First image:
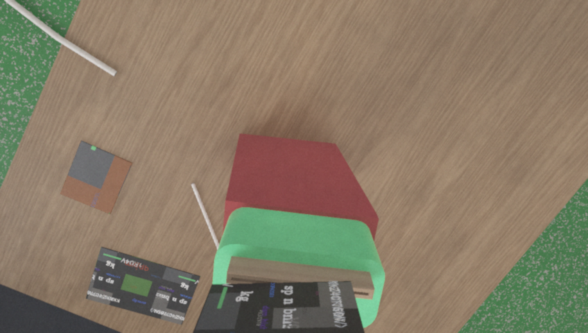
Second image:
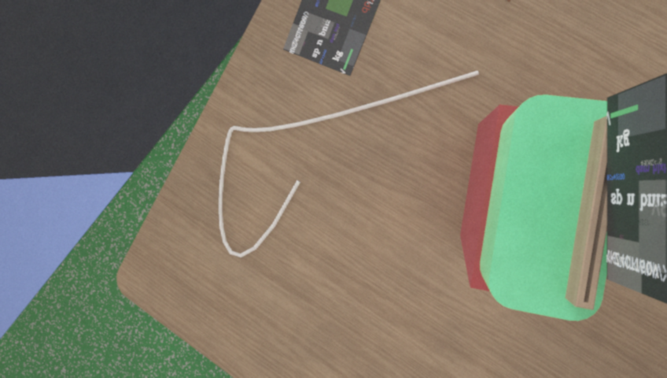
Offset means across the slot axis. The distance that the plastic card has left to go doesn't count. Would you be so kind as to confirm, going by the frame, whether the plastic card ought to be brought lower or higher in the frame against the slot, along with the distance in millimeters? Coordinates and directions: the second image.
Lower, 7.5 mm

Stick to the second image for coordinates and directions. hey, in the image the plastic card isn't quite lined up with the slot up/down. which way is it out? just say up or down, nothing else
up

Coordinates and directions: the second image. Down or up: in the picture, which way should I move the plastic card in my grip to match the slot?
down

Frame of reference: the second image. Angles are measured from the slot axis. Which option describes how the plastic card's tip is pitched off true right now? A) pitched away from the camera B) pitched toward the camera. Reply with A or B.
B

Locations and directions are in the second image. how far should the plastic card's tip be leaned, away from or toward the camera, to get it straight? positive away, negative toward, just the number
+6°

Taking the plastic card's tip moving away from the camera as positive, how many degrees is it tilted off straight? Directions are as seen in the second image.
-6°

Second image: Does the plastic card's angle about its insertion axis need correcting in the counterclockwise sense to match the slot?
No.

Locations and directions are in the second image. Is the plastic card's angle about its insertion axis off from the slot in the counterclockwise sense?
Yes.

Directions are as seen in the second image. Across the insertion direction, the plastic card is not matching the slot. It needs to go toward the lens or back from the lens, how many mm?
Toward the lens, 1.5 mm.
